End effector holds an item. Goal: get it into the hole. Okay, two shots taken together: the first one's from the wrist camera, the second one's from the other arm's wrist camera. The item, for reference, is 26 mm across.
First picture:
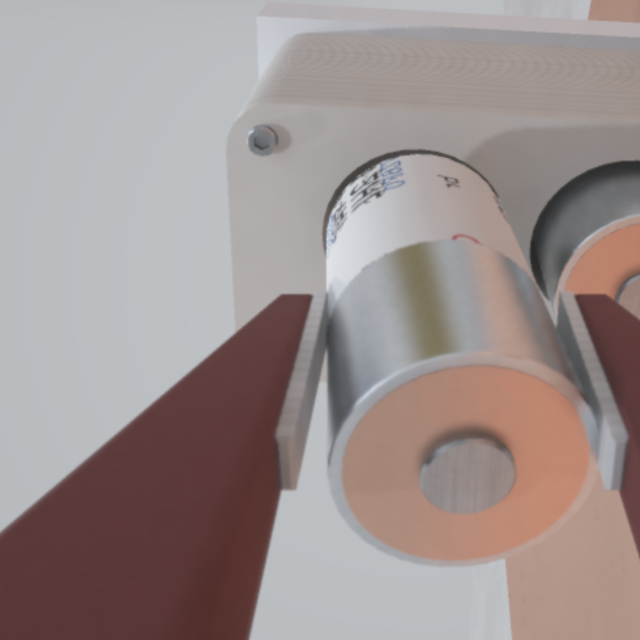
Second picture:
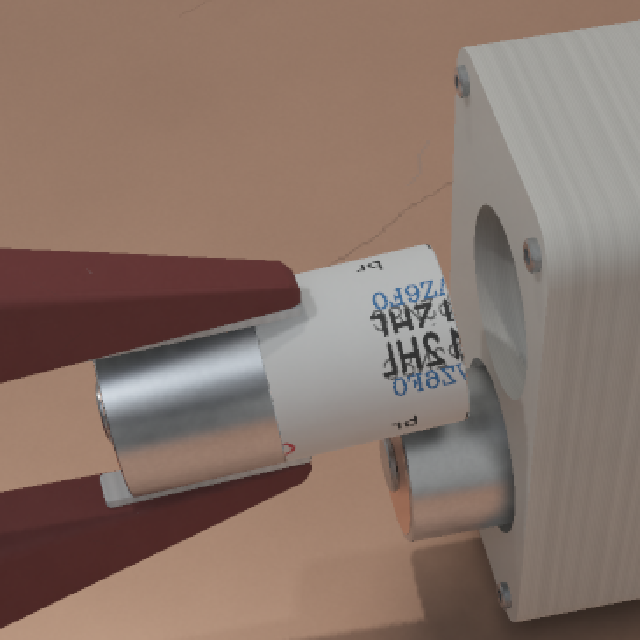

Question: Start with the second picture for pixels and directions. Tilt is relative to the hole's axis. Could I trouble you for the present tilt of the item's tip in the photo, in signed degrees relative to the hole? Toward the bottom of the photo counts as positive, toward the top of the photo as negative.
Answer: -3.4°
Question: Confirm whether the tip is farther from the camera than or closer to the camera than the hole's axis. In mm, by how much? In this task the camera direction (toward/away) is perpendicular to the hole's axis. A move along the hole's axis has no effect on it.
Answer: Closer, 2.8 mm
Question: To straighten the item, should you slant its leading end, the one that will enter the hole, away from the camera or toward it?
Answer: away
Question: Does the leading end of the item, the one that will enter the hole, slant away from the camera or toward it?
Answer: toward
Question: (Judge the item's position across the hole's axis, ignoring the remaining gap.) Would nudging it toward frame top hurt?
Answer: No
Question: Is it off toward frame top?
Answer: No
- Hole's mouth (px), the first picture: [415, 237]
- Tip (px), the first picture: [416, 238]
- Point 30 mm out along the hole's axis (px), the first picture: [416, 340]
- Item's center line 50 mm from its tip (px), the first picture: [466, 470]
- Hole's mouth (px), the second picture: [499, 303]
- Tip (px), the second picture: [448, 331]
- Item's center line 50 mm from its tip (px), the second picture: [111, 410]
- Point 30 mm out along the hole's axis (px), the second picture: [299, 337]
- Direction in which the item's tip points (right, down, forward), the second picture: [0.97, -0.23, 0.04]
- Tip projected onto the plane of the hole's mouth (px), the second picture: [506, 321]
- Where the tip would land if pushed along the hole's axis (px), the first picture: [416, 214]
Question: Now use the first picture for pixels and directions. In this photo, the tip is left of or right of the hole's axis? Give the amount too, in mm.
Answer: Right, 0.2 mm
